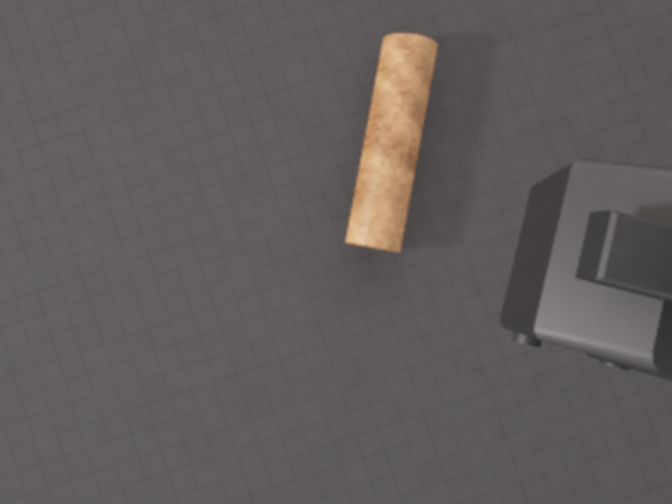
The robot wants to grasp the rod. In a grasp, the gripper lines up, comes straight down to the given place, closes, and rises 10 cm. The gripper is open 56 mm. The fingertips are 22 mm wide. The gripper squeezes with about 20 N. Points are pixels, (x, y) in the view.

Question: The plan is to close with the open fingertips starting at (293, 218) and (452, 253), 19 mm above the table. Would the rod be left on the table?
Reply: Yes.
